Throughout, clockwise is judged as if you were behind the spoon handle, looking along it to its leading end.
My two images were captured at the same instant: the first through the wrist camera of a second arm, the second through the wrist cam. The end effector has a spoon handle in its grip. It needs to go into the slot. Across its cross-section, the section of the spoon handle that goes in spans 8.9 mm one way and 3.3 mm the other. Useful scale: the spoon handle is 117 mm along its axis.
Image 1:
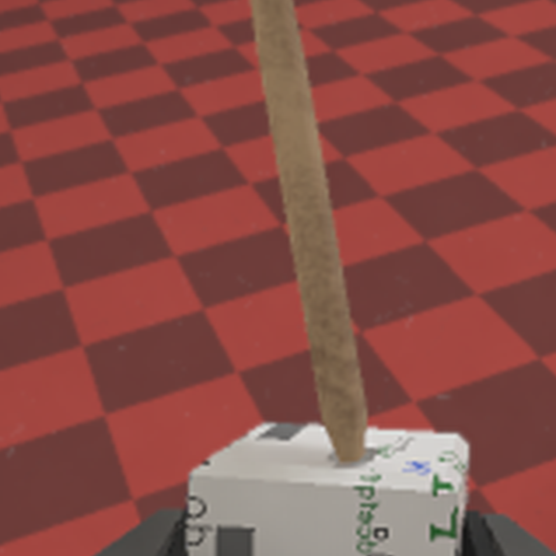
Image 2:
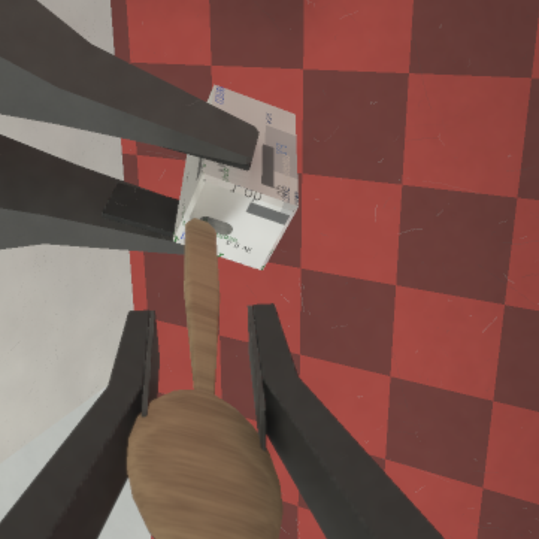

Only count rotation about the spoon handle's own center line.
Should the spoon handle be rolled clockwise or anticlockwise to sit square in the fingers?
Anticlockwise

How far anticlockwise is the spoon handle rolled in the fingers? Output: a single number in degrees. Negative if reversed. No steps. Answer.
-25
